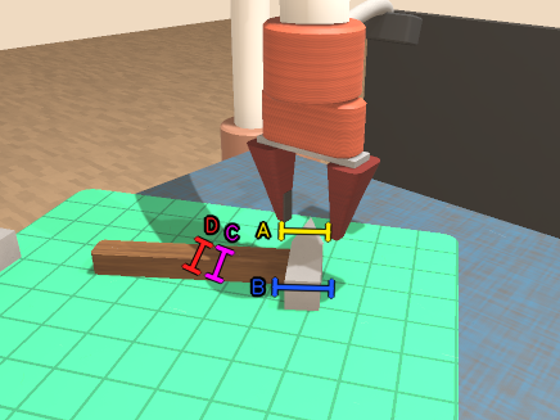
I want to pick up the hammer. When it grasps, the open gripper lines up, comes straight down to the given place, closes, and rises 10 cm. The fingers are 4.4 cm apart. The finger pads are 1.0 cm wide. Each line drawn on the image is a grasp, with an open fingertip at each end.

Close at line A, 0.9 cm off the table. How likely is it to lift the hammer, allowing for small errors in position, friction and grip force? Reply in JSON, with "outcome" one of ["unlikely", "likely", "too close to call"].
{"outcome": "unlikely"}
